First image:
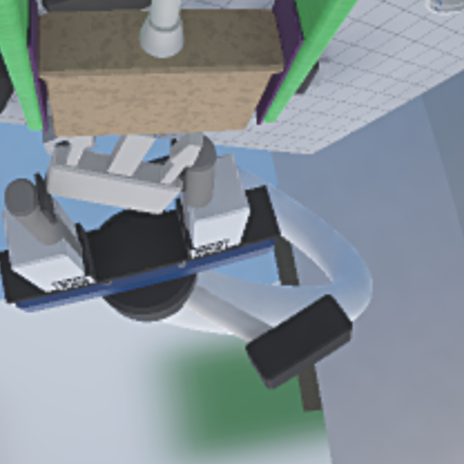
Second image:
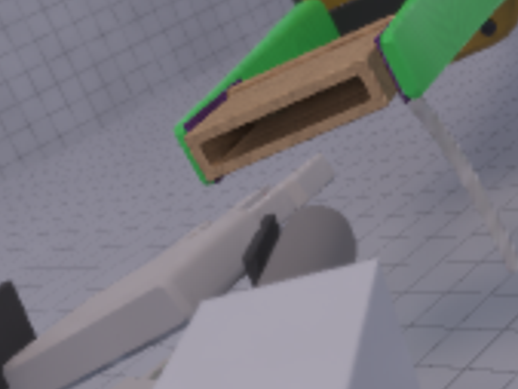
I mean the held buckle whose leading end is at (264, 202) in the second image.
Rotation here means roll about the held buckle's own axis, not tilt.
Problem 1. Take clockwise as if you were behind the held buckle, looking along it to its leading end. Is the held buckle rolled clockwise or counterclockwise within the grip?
counterclockwise

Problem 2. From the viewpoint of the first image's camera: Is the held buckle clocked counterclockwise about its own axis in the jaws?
no

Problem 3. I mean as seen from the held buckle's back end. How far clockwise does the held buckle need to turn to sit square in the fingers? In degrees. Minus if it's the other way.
+19
